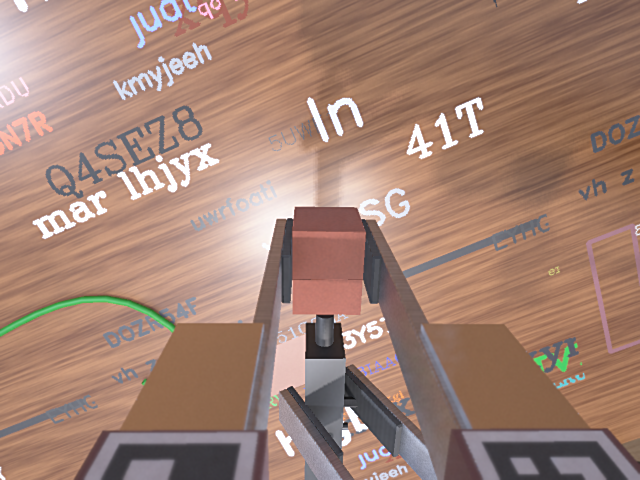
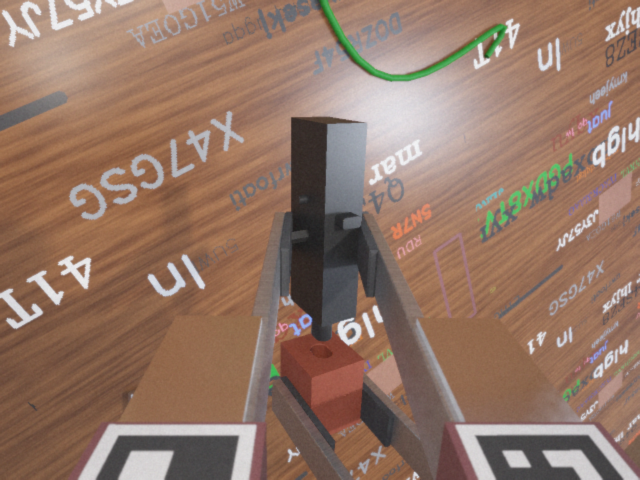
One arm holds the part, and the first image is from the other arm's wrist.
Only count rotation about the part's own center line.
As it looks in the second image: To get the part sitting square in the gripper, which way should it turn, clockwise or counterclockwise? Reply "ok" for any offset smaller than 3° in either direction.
Clockwise
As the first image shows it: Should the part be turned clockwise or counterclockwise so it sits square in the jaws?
Counterclockwise
